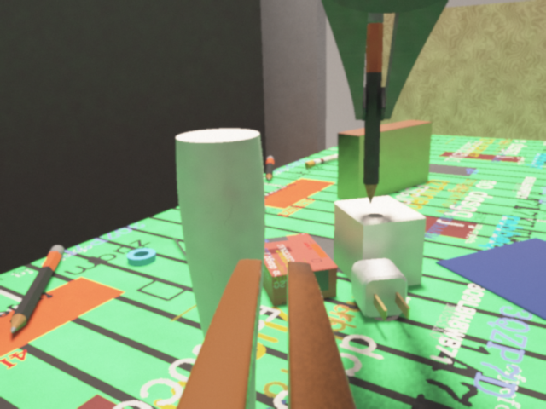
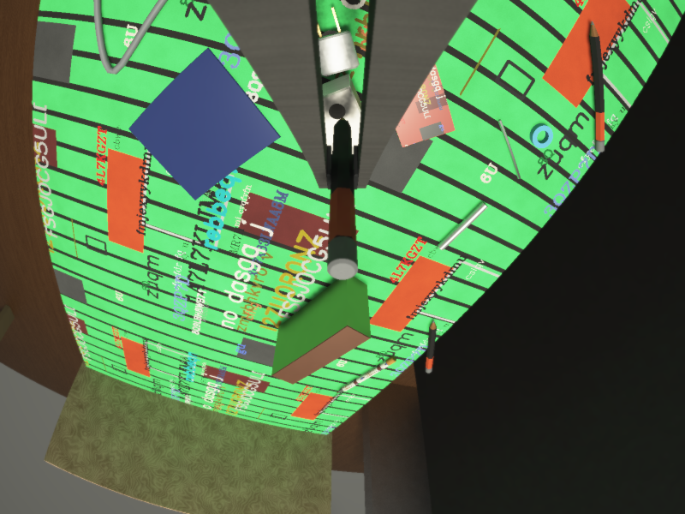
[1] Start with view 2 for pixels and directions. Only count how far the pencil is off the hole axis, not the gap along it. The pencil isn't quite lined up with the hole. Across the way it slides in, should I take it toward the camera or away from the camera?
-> toward
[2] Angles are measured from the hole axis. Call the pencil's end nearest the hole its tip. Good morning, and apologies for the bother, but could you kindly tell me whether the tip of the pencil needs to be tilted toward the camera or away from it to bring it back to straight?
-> Away
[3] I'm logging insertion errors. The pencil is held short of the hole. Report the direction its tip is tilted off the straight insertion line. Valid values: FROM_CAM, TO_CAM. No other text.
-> TO_CAM
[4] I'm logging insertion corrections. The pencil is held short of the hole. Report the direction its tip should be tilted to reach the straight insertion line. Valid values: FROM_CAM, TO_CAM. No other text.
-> FROM_CAM
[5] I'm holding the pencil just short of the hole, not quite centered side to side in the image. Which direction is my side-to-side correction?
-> Leftward.
